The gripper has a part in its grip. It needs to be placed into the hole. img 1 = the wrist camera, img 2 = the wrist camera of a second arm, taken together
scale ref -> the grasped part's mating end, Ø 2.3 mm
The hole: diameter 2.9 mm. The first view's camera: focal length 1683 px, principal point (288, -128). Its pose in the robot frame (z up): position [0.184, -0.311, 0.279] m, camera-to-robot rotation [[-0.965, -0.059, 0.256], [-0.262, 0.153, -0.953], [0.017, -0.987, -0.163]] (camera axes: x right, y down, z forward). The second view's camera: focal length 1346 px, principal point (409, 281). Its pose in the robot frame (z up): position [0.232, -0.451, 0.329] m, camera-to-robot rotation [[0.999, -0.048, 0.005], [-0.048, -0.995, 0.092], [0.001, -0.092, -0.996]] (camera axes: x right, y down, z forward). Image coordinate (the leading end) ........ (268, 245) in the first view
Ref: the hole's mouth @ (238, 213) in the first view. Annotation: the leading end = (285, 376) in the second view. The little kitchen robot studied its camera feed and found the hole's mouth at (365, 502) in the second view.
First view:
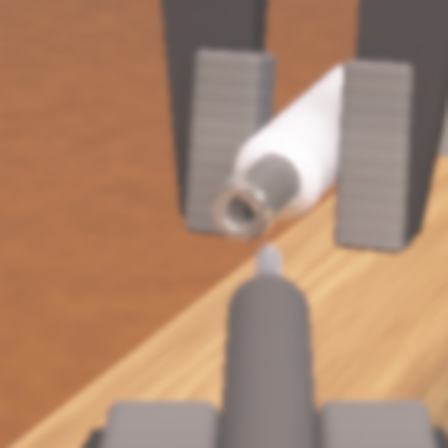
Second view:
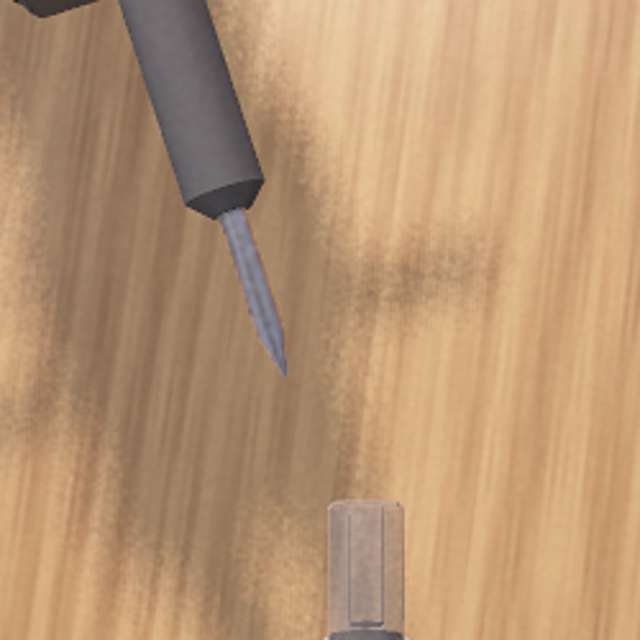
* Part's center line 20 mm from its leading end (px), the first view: (268, 337)
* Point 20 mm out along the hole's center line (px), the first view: (161, 287)
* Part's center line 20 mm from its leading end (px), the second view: (207, 140)
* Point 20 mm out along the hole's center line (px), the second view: (364, 253)
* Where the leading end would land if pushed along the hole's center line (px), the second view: (285, 504)
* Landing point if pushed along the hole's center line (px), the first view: (302, 210)
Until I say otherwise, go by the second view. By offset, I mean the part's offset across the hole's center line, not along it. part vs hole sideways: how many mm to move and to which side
6.4 mm, right
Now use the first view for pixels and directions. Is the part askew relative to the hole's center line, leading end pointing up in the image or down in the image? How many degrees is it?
0.3° up
